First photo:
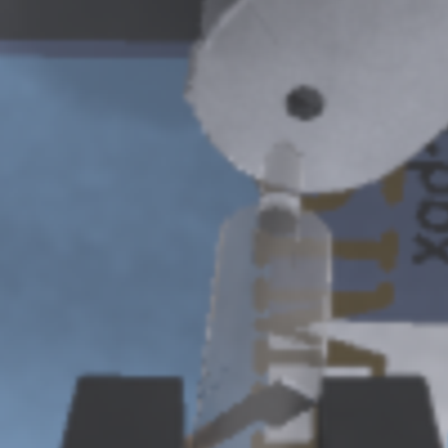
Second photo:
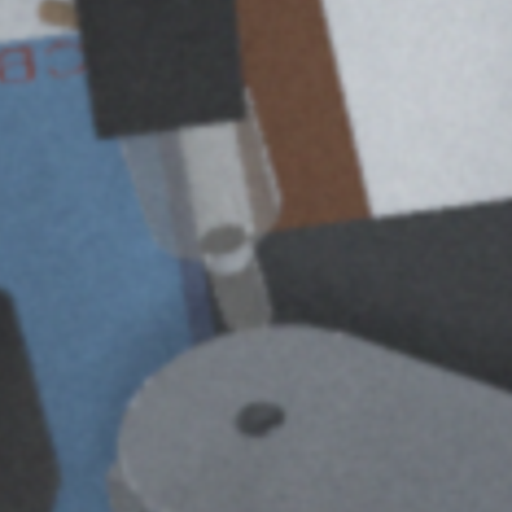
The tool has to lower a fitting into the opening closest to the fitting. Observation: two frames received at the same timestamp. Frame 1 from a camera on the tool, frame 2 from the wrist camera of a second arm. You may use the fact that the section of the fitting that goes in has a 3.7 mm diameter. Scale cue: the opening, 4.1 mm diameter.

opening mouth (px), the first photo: (304, 103)
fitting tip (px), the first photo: (285, 146)
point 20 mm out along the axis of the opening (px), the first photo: (301, 228)
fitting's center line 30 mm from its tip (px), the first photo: (260, 401)
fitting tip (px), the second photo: (253, 331)
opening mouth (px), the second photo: (259, 419)
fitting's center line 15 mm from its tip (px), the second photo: (207, 189)
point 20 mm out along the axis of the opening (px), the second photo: (237, 235)
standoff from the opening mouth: 8.2 mm
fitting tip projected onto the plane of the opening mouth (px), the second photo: (262, 403)
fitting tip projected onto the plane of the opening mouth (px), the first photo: (287, 99)

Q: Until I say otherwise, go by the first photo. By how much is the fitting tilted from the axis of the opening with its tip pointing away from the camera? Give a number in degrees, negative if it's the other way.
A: -8

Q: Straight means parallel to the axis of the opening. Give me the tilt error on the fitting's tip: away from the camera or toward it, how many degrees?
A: Toward the camera, 8°
